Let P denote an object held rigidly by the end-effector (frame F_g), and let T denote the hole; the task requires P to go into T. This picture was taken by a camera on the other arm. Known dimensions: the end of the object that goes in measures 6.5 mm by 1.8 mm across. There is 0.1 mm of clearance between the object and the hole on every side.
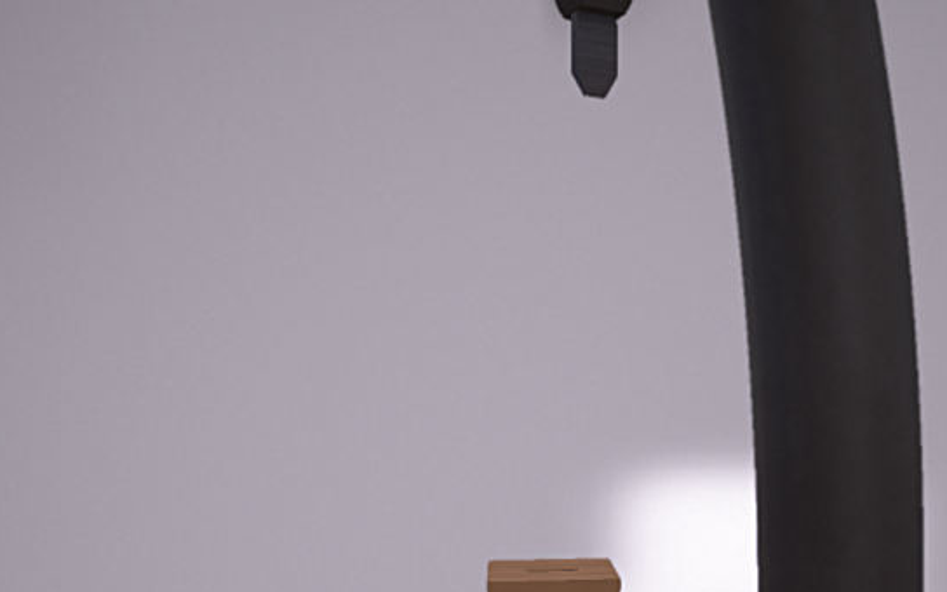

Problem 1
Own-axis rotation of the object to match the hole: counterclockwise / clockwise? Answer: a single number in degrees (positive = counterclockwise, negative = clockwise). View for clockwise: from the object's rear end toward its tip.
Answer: -21
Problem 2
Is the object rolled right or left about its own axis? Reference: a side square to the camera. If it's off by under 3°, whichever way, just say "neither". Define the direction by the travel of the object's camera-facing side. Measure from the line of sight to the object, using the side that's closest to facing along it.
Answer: Right
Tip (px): x=594, y=97
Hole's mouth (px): x=551, y=569
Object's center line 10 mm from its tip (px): x=594, y=33
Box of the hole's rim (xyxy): [527, 567, 575, 571]
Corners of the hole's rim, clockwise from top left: x=527, y=568, x=574, y=567, x=575, y=570, x=527, y=571
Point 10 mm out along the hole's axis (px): x=550, y=499
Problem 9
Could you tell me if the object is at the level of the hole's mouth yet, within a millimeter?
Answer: No
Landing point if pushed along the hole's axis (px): x=600, y=567
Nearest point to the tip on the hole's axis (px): x=544, y=95
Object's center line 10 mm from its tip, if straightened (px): x=593, y=33
